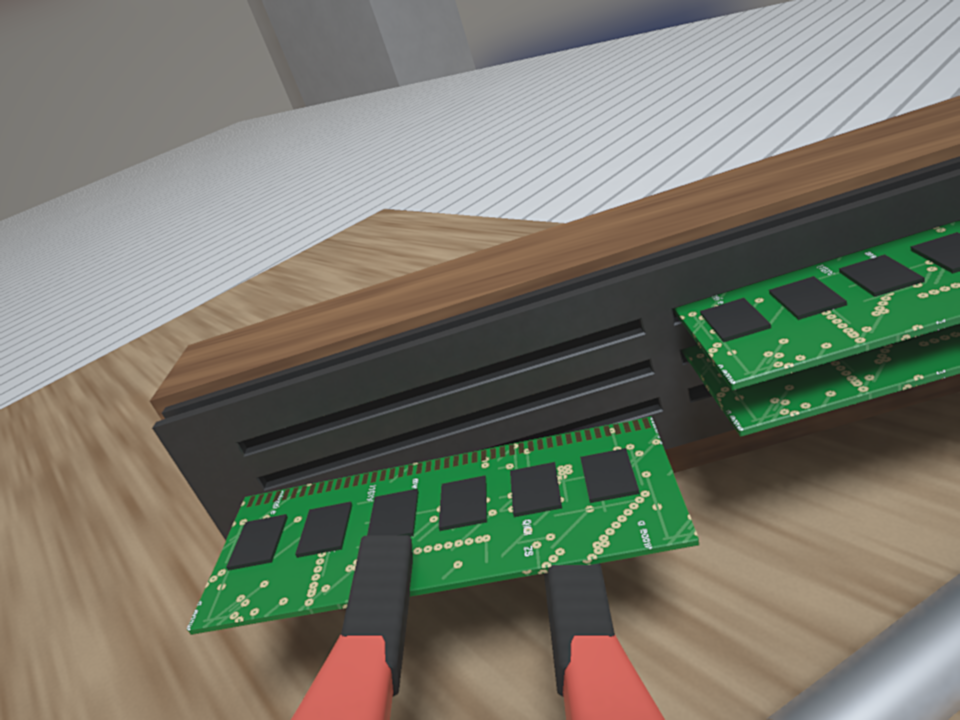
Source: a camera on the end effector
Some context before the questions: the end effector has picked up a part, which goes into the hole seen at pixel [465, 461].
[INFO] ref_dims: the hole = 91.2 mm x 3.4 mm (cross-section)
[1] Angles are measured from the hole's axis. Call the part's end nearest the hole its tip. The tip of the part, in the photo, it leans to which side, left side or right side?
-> right

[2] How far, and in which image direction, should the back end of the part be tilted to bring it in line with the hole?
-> 3° to the right

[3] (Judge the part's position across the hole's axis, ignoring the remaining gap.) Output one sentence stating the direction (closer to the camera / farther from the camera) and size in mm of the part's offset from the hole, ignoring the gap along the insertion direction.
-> The part is 6.4 mm closer to the camera.

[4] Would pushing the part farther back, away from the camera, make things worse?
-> No

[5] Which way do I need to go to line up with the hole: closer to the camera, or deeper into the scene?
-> Deeper into the scene.

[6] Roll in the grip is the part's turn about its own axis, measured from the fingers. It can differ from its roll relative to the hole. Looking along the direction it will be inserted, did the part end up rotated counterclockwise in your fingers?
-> Yes

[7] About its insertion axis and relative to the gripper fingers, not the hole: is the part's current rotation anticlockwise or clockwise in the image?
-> anticlockwise

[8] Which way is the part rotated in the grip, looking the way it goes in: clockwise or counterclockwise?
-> counterclockwise

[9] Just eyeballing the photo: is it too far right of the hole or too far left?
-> It's too far left.

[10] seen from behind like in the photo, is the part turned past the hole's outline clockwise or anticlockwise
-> clockwise
